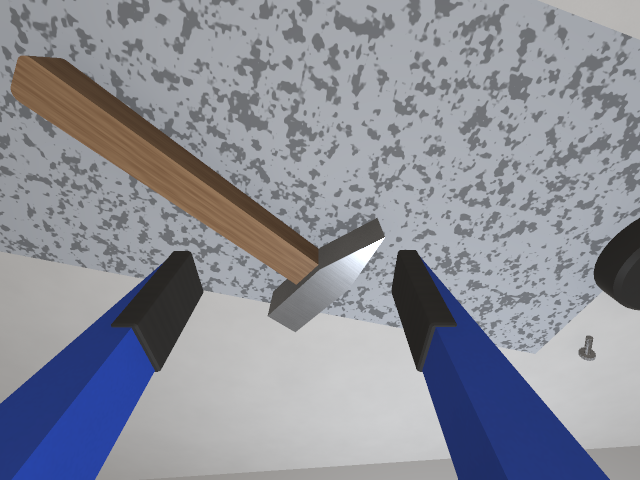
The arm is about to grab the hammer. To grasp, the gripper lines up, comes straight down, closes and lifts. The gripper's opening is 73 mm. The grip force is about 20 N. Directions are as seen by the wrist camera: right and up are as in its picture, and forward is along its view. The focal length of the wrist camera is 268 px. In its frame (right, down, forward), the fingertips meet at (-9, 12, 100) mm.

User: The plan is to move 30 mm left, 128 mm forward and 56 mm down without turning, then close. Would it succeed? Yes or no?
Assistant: No

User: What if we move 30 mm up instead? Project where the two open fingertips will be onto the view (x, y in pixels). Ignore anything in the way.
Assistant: (198, 192) and (394, 191)

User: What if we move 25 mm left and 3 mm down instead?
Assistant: (131, 280) and (326, 279)

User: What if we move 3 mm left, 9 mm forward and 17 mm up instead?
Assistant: (201, 229) and (381, 228)

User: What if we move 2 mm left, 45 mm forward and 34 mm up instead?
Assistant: (232, 199) and (367, 198)

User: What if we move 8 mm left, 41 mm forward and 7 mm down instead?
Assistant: (218, 276) and (357, 276)

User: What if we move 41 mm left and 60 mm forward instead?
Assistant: (176, 260) and (298, 259)

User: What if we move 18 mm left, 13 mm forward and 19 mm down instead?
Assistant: (169, 314) and (342, 314)

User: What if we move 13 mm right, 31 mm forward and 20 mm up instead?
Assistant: (253, 224) and (403, 223)
